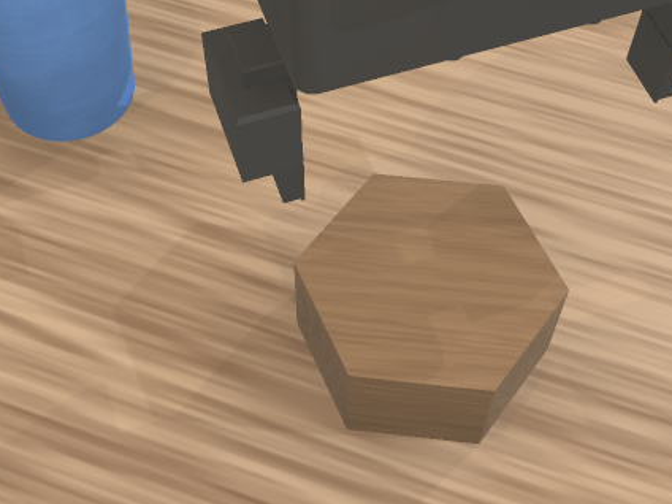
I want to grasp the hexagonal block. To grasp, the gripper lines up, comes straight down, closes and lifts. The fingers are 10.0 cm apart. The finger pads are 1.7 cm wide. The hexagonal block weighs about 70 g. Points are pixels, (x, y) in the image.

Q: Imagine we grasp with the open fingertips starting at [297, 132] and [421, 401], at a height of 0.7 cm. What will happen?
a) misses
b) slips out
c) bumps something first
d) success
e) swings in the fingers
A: c
